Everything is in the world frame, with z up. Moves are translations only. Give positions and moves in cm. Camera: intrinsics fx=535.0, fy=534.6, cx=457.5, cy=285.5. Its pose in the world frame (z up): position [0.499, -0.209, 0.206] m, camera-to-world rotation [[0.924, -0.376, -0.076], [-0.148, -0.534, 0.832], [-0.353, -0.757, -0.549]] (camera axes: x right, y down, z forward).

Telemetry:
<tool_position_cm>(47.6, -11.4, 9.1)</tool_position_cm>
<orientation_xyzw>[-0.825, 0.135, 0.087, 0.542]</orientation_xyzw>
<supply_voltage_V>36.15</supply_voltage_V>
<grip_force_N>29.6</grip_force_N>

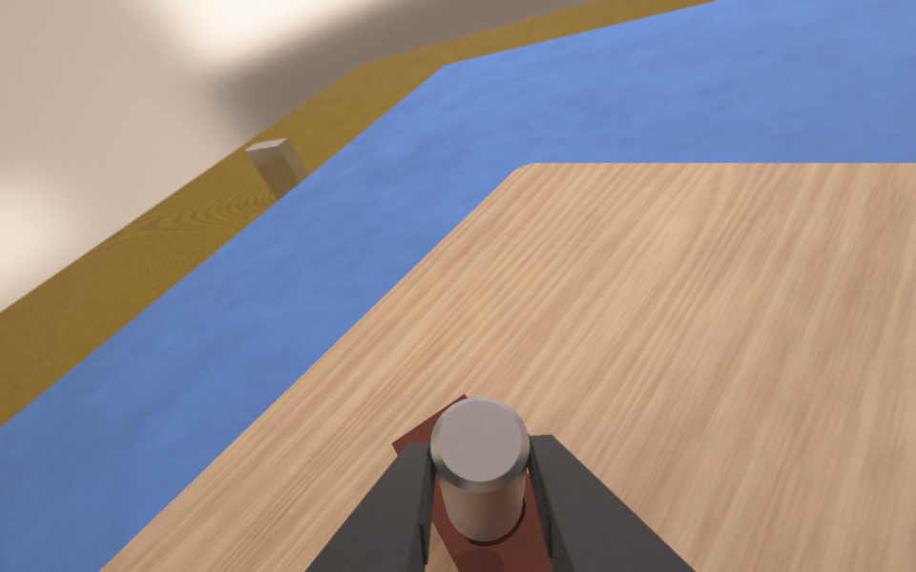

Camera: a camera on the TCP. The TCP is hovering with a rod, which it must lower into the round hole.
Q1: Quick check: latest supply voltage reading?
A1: 36.15 V
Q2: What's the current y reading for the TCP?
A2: -11.4
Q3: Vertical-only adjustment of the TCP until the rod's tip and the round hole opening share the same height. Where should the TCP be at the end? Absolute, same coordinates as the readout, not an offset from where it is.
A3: (47.6, -11.4, 7.8)
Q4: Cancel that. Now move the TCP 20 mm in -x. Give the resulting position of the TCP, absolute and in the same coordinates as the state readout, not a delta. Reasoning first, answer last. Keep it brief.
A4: Now at (47.6, -11.4, 9.1)
Move by (-2.0, 0.0, 0.0)
x: 47.6 - 2.0 = 45.6
y: -11.4 + 0.0 = -11.4
z: 9.1 + 0.0 = 9.1
Answer: (45.6, -11.4, 9.1)
